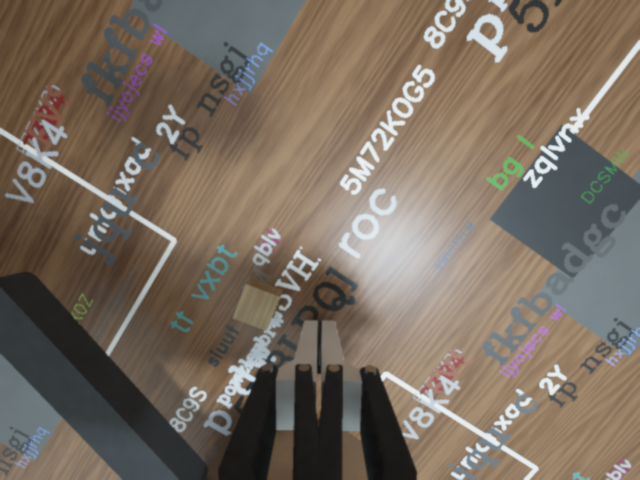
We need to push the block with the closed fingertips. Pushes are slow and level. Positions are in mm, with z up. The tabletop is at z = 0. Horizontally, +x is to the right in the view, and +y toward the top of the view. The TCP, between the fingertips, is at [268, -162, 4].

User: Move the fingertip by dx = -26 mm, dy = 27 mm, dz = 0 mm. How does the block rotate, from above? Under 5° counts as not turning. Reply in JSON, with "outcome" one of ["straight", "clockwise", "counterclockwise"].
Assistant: {"outcome": "counterclockwise"}

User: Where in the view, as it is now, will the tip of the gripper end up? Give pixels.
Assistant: [275, 295]
